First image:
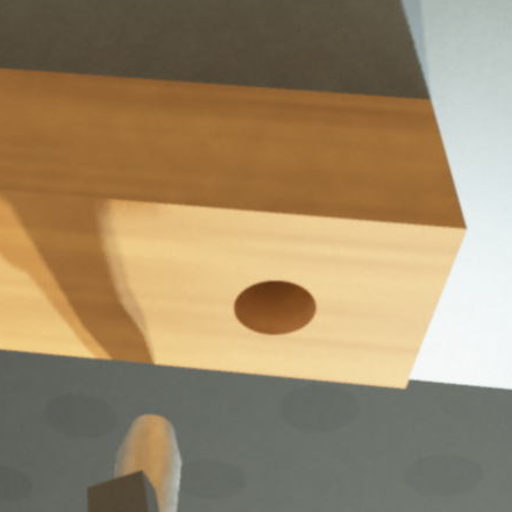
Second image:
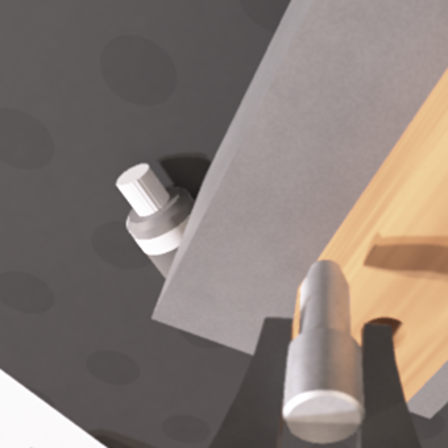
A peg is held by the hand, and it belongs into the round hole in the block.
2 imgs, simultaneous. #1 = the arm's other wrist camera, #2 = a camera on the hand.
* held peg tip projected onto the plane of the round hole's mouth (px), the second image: [327, 252]
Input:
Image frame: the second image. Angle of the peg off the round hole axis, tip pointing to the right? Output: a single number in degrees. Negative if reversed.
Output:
-2.8
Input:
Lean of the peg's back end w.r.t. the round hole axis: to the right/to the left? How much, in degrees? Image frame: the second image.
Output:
right, 2.8°
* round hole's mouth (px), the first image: [274, 308]
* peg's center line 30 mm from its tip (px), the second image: [323, 410]
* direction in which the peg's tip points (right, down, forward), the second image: [-0.06, -0.59, 0.81]
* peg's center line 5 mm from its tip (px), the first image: [148, 459]
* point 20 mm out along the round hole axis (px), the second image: [386, 417]
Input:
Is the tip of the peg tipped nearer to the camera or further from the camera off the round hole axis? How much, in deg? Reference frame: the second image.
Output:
further, 1.9°
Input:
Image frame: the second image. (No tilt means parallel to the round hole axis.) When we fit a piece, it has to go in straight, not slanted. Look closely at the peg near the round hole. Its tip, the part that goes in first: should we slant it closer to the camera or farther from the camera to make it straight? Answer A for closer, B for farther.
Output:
A
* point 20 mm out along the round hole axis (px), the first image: [282, 449]
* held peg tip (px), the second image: [325, 271]
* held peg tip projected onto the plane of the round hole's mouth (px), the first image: [154, 396]
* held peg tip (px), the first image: [152, 427]
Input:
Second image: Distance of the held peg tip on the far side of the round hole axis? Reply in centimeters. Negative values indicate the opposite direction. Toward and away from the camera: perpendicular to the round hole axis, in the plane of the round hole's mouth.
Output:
-2.09
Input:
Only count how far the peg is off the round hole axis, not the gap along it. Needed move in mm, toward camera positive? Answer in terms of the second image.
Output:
-20.9 mm
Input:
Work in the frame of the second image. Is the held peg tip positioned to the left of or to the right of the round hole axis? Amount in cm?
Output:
left, 1.12 cm
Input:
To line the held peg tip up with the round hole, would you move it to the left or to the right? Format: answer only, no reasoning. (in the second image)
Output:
right
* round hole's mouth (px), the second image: [384, 334]
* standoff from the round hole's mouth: 0.51 cm
